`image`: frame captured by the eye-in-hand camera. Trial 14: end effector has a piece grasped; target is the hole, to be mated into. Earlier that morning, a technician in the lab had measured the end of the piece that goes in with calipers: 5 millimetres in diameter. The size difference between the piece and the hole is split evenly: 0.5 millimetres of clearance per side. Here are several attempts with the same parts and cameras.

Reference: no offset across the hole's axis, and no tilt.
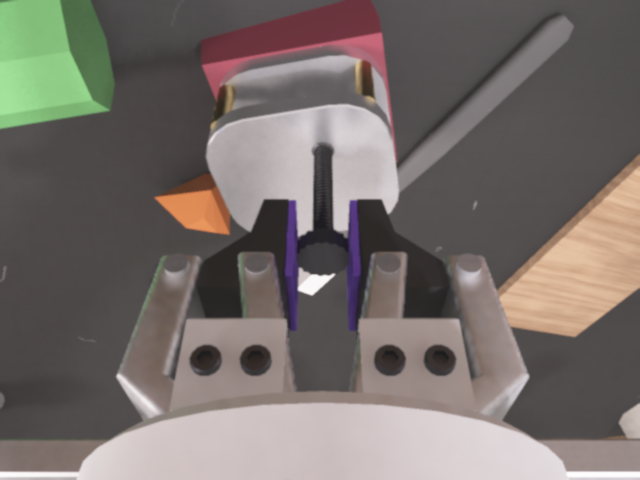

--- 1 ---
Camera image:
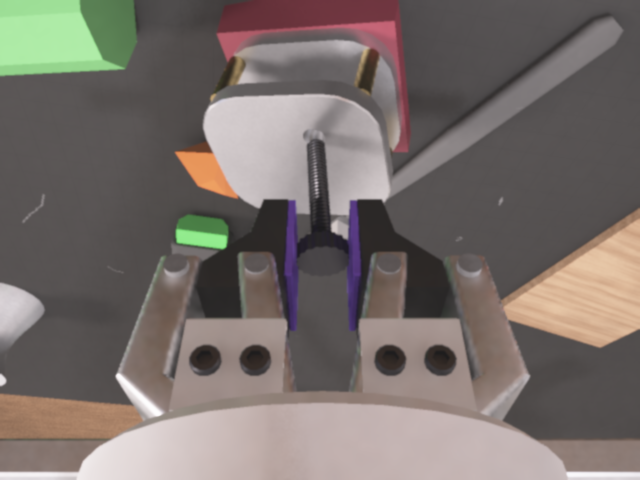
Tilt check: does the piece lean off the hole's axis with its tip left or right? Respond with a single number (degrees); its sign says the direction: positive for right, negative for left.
-14
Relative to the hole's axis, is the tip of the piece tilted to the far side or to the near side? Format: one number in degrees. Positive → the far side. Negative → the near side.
+4
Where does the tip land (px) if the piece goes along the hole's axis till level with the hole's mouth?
(318, 137)
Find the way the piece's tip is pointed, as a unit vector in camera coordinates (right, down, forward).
[-0.05, -0.81, 0.59]

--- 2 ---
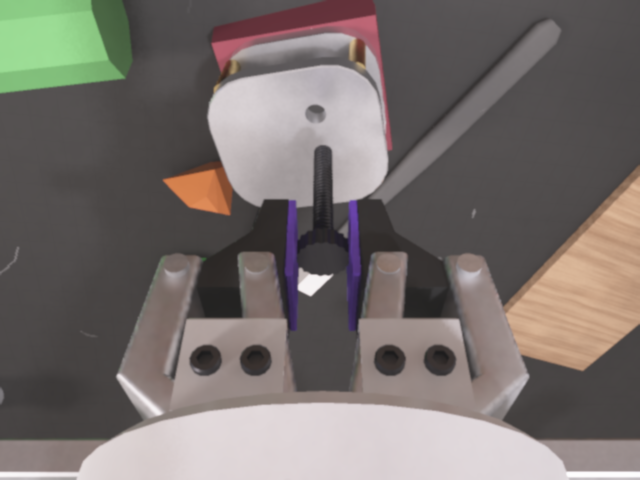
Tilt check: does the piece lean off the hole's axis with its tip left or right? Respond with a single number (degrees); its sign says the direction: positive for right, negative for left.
-4
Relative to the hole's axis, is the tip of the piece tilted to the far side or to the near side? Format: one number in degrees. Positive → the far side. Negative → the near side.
-7
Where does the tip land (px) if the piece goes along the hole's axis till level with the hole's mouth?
(326, 121)
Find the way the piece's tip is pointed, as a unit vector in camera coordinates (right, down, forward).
[0.00, -0.76, 0.65]

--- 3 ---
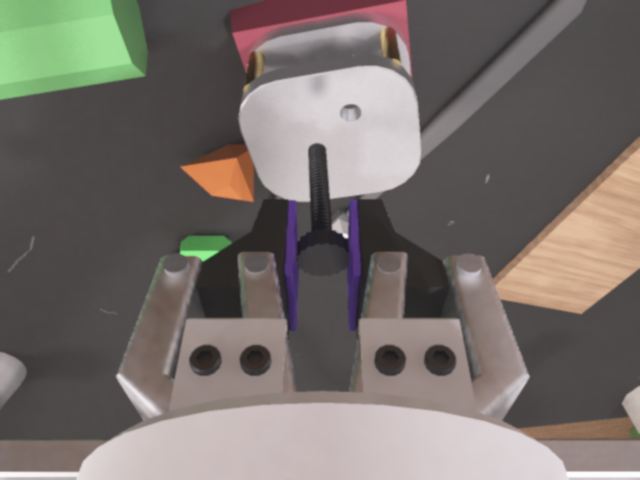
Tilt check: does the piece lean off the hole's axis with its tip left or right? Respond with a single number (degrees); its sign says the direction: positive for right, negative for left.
-3
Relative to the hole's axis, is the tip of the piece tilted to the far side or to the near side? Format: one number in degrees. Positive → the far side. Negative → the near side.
-1
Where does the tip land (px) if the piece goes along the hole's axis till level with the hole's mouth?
(317, 117)
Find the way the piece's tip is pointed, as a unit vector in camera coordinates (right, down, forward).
[-0.05, -0.77, 0.63]

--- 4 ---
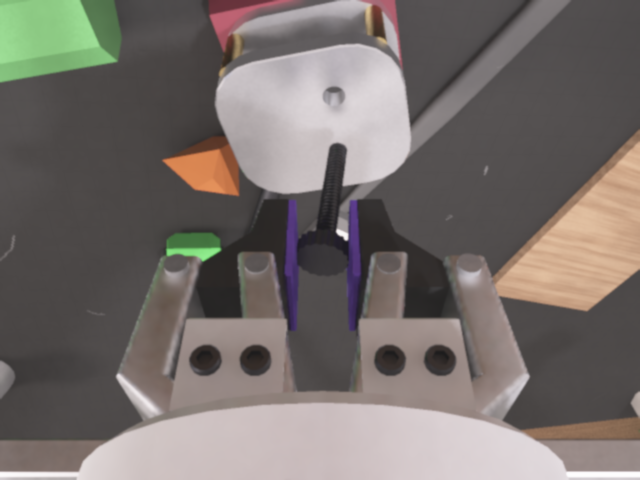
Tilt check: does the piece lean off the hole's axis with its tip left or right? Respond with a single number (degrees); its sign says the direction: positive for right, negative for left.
+7
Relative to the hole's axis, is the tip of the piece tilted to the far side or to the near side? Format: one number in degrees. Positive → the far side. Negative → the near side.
-1
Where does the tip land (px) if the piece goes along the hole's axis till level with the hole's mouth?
(337, 127)
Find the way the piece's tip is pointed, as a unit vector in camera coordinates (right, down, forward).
[0.12, -0.77, 0.62]
